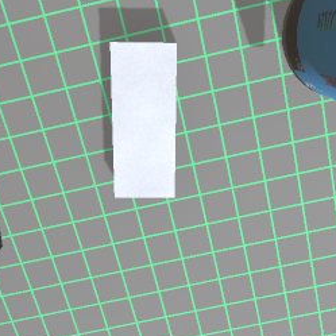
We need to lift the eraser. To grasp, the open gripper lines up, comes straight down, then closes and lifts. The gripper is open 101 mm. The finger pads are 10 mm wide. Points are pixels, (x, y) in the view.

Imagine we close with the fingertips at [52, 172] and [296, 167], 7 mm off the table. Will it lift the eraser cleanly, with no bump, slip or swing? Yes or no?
Yes
